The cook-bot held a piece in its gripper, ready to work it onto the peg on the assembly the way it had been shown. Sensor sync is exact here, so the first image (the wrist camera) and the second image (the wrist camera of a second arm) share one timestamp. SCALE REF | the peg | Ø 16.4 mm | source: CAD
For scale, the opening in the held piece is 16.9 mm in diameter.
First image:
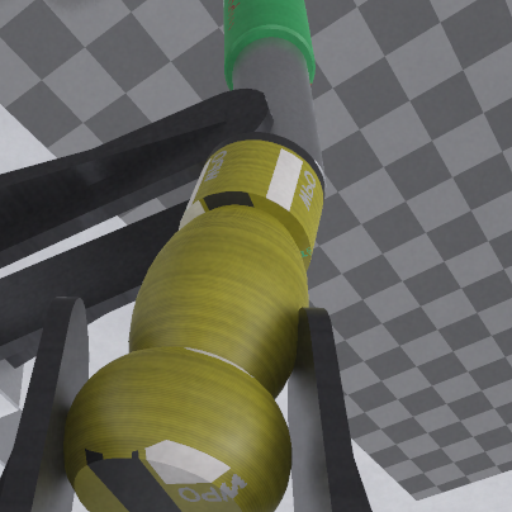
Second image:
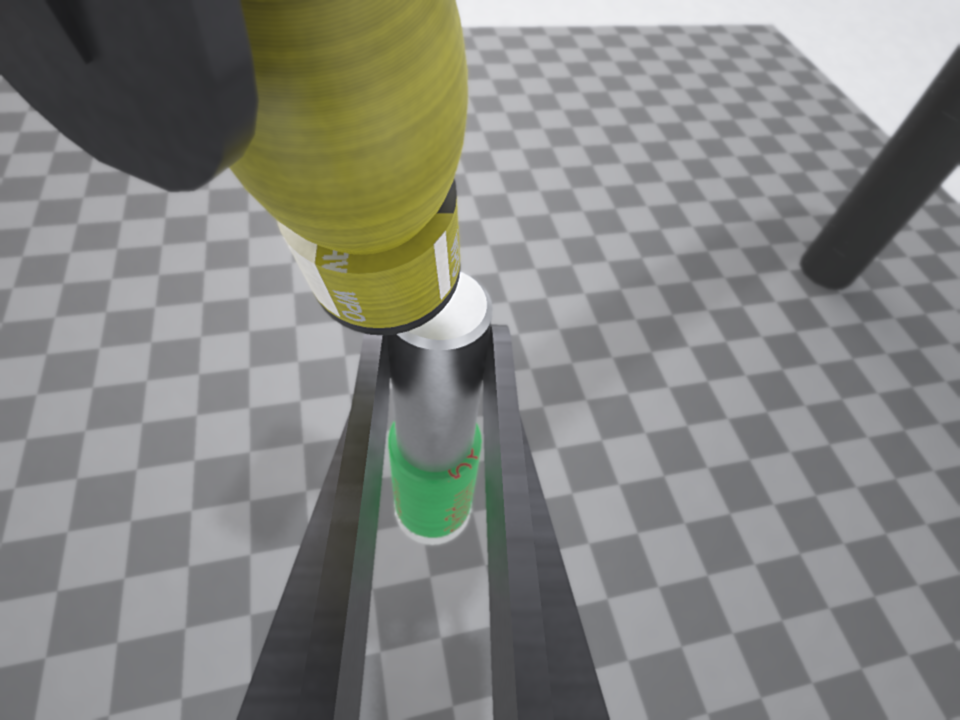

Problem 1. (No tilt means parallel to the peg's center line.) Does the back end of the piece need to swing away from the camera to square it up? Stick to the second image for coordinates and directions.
Yes

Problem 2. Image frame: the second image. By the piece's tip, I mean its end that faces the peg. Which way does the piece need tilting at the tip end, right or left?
Left

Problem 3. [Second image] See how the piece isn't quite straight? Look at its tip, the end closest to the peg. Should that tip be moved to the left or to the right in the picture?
Left

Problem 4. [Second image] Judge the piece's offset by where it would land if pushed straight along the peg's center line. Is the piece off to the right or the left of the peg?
It's off to the left.

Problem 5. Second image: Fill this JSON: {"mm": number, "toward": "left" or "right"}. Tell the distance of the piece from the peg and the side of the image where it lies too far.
{"mm": 7.4, "toward": "left"}

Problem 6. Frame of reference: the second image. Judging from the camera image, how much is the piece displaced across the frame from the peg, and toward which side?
7.4 mm toward the left
